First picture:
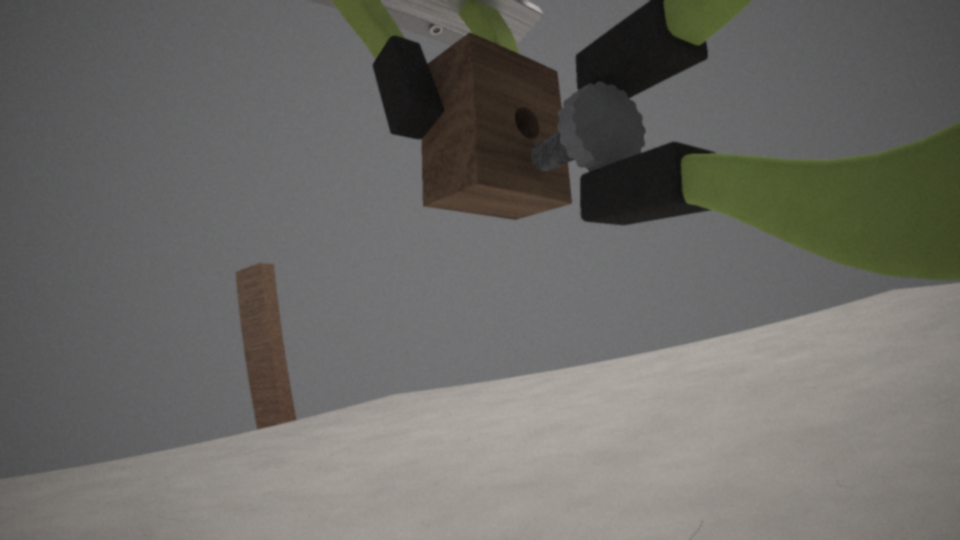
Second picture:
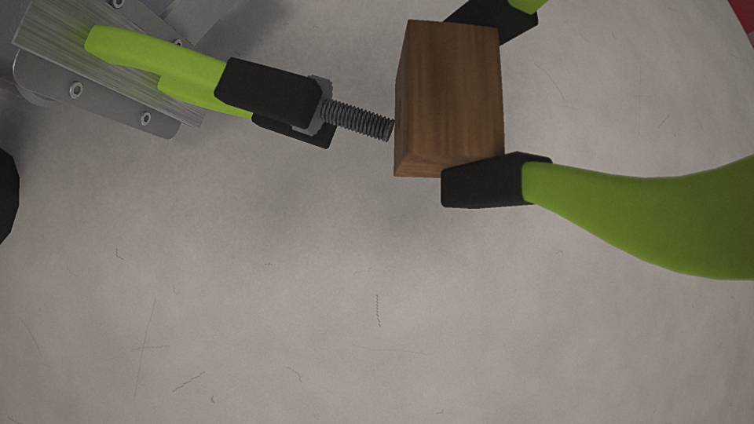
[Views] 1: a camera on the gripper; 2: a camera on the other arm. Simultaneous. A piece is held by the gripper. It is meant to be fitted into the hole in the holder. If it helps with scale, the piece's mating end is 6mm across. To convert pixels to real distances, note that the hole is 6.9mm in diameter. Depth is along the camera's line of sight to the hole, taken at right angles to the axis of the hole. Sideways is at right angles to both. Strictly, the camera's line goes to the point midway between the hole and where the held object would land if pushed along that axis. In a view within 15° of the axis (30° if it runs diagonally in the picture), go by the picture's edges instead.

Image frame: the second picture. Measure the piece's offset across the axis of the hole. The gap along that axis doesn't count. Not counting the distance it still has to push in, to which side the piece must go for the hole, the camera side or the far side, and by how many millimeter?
To the camera side, 6.5 mm.
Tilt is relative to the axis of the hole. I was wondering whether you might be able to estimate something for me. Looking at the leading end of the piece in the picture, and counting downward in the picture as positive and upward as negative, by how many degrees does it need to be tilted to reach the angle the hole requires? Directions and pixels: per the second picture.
-17°
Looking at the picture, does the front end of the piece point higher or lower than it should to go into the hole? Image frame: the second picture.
lower
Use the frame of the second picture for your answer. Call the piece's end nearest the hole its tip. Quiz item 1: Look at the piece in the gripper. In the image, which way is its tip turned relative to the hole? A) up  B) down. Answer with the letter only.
B
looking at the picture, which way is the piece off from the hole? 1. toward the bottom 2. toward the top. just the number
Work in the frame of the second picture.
1
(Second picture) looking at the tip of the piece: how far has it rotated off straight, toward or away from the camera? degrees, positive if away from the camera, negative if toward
-11°
